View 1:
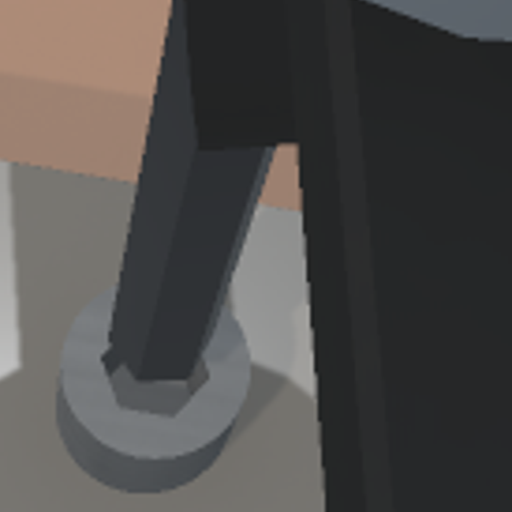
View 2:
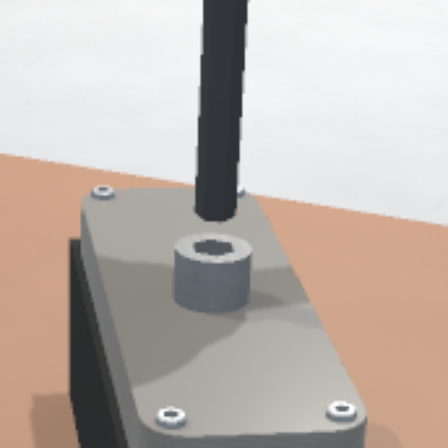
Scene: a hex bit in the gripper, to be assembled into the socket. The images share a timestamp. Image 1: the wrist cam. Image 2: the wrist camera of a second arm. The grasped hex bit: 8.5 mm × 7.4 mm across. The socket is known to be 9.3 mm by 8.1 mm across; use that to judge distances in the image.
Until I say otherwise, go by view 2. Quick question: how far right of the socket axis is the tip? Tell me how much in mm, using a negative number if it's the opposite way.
0
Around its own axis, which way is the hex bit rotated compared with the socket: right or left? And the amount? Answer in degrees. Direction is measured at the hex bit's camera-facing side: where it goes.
Right, 14 degrees
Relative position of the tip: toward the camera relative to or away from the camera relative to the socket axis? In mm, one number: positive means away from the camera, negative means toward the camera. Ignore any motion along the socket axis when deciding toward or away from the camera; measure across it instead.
0
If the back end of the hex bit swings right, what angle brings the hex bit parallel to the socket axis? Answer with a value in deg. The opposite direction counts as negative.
0
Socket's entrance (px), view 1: (155,367)
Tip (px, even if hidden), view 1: (159,338)
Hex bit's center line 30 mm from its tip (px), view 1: (200,185)
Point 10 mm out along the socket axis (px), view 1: (166,326)
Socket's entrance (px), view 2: (213,247)
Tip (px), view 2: (215,216)
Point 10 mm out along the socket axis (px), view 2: (215,201)
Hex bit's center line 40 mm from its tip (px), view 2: (225,17)
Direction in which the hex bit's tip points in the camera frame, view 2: [-0.05, 0.86, 0.51]
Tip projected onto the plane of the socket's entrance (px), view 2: (213,247)
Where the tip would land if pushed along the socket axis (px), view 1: (152,365)
